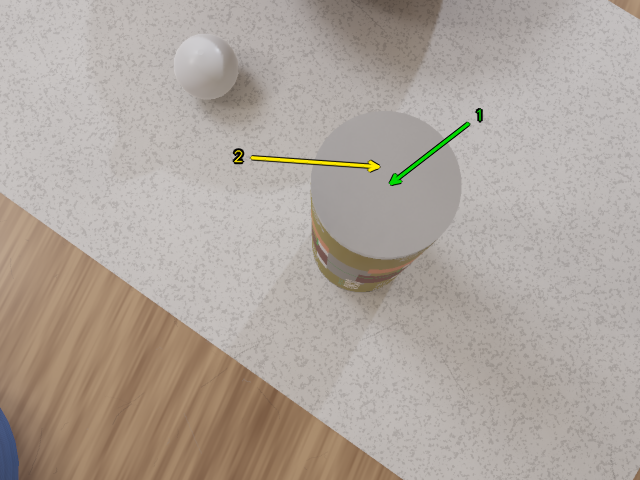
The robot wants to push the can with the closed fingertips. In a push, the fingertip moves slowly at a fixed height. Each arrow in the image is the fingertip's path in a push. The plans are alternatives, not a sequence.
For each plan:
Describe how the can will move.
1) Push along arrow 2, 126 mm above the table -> It starts to tip over.
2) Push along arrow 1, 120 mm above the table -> It starts to tip over.
